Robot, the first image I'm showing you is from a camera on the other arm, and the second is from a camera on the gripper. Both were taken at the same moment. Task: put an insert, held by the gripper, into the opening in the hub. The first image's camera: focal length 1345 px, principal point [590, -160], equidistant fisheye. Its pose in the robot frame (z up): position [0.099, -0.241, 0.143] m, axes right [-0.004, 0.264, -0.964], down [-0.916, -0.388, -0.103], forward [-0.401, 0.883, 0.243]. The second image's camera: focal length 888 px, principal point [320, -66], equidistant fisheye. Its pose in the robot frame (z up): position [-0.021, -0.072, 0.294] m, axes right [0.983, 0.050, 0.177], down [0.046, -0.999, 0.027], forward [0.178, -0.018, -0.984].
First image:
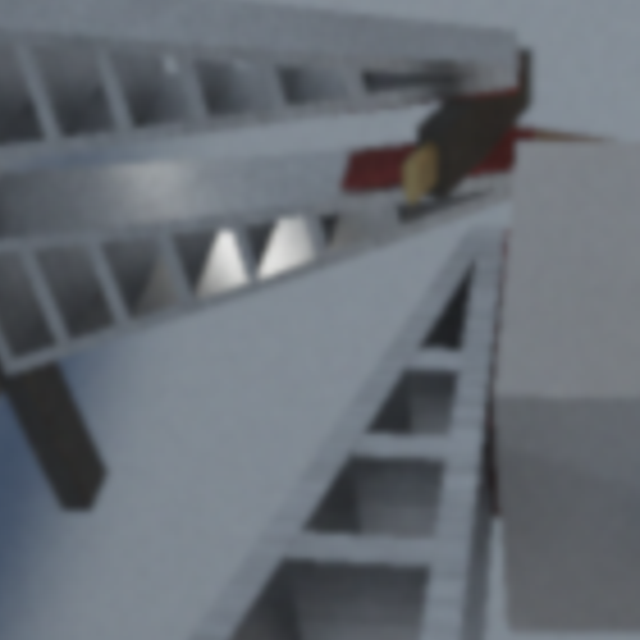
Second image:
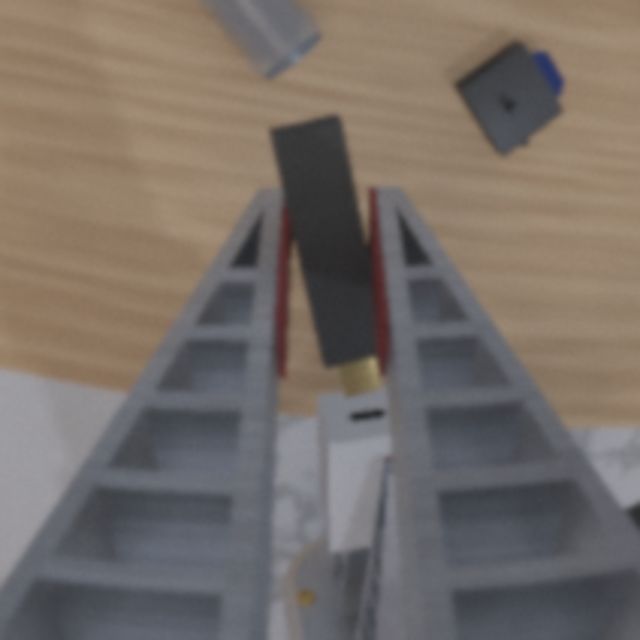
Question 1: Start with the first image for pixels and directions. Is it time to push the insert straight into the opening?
No. Tilt the insert's back end 16.2° left and 6.1° closer to the camera, pivoting on its tip. Shift the insert 18.7 mm right and 7.5 mm closer to the camera. Then slide it straight in.
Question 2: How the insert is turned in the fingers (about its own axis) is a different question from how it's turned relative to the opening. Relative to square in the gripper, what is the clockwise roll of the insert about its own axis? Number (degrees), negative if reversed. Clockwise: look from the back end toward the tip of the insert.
-8.8
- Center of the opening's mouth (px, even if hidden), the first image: [586, 296]
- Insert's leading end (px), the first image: [410, 182]
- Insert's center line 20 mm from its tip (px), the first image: [472, 122]
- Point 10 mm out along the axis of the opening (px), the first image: [586, 235]
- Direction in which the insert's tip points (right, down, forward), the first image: [-0.26, 0.15, -0.95]
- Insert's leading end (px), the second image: [363, 391]
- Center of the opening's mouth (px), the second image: [367, 415]
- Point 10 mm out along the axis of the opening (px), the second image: [368, 375]
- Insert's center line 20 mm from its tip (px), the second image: [334, 261]
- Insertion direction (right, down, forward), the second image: [0.02, 0.95, 0.30]
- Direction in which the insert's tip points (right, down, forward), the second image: [0.19, 0.98, 0.05]
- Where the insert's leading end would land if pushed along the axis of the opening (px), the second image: [360, 508]
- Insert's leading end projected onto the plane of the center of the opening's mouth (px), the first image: [377, 334]
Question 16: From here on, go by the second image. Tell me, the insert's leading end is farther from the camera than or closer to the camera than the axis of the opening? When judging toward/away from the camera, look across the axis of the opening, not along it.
Closer
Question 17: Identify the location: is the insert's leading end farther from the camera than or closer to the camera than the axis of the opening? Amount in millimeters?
20.1 mm closer
